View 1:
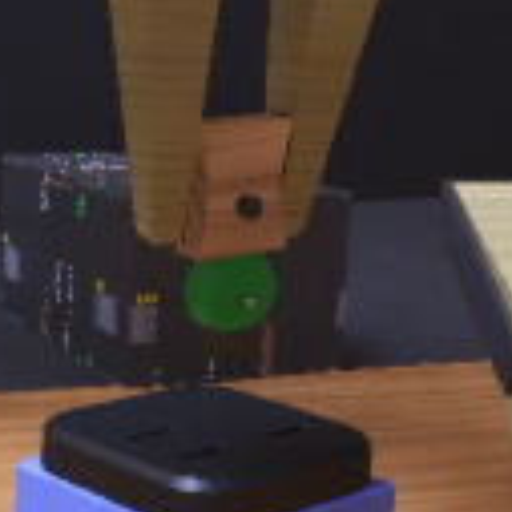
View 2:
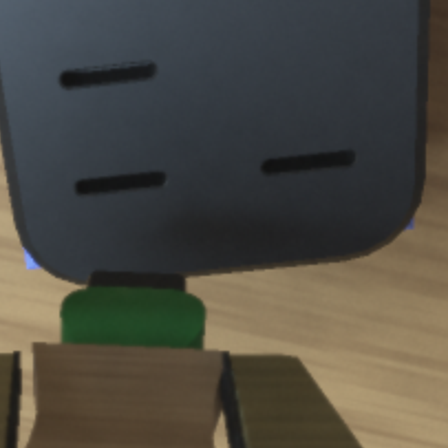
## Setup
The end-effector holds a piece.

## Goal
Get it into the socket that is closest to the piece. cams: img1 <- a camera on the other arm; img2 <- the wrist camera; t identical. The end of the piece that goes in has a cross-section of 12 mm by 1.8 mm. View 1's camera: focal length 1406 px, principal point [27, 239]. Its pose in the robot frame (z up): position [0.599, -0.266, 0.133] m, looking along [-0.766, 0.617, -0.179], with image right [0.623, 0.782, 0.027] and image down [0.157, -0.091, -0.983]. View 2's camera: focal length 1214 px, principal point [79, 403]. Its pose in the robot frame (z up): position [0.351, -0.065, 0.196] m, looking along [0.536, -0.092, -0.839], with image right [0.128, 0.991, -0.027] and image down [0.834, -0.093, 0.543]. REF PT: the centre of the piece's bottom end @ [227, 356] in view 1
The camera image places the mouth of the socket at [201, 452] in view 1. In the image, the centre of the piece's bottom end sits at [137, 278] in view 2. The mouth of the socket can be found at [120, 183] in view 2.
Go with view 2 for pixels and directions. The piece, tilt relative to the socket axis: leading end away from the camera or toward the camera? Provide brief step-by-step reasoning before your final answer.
If it were straight, the piece would be seen about 27° from end-on
It's seen about 30° from end-on
Its rear end leans 30 - 27 = 3° away from the camera, so its leading end points toward the camera
Answer: Toward
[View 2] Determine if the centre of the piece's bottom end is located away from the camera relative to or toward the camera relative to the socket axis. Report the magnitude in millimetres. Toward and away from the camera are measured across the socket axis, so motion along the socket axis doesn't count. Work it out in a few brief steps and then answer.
View 2: leading end at [137, 278], socket at [120, 183]
View 1: leading end at [227, 356], socket at [201, 452]
Let g be the gap along the axis, d the offset away from view 2's camera, and s the offset to the right in view 2
s ≈ 1.9 mm
In view 2 it looks 11.4 mm out along the axis: 0.39 g + 0.92 d - 0.01 s = 11.4
In view 1 it looks 18.8 mm out along the axis: 0.95 g - 0.24 d + 0.21 s = 18.8
Solving: g = 20.3 mm, d = 3.8 mm
Answer: 3.8 mm away
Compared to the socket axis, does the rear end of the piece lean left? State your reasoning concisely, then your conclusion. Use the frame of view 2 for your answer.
Leading end at [137, 278]
30 mm back along its center line: [124, 423]
If it were straight, that would be at [141, 413]
The difference has a component of 16.5 px left
At about 9.84 px/mm, that's 16.5 / 9.84 = 1.7 mm
Its rear end leans asin(1.7 / 30) = 3° that way, so its leading end points right
Answer: Yes
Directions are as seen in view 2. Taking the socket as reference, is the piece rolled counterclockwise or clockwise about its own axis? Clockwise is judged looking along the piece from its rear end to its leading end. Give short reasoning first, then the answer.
Across its leading end, its midline runs from [91, 276] to [183, 280]
Matched to the socket, that would run from [91, 281] to [183, 274]
So it's rolled about 8° clockwise
Answer: Clockwise
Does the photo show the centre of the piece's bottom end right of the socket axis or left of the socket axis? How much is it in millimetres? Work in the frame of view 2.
1.9 mm right
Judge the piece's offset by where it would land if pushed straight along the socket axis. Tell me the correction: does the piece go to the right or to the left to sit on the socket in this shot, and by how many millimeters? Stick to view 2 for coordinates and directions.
To the left, 1.9 millimeters
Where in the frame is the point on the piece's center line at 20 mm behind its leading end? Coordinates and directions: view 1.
[231, 256]
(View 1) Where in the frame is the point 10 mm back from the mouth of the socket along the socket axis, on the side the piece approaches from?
[204, 403]
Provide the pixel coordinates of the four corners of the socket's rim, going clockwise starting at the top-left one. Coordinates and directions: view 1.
[176, 456], [219, 445], [226, 448], [183, 459]
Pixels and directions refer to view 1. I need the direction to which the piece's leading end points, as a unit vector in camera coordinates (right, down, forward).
[0.00, 0.97, 0.24]
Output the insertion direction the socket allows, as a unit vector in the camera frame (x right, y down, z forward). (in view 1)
[-0.03, 0.98, 0.18]
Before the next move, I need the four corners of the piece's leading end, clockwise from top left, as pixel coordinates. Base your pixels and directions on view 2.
[91, 270], [183, 274], [182, 286], [91, 282]
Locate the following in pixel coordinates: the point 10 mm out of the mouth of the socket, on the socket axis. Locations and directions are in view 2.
[120, 214]
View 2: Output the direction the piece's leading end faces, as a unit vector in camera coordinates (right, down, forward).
[0.08, -0.58, 0.81]
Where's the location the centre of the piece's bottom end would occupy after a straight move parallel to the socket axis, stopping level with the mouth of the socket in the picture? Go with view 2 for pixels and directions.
[135, 210]
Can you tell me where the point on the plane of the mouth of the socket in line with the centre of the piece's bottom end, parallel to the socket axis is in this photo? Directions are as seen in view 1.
[222, 456]
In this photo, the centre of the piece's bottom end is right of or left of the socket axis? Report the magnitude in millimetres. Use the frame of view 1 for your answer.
4.0 mm right
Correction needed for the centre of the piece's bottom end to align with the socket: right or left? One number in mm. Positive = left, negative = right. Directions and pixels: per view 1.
+4.0
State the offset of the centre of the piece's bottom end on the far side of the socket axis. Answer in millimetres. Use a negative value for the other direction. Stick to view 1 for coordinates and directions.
-1.6
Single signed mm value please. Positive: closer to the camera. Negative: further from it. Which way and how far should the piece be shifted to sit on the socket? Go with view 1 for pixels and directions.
-1.6
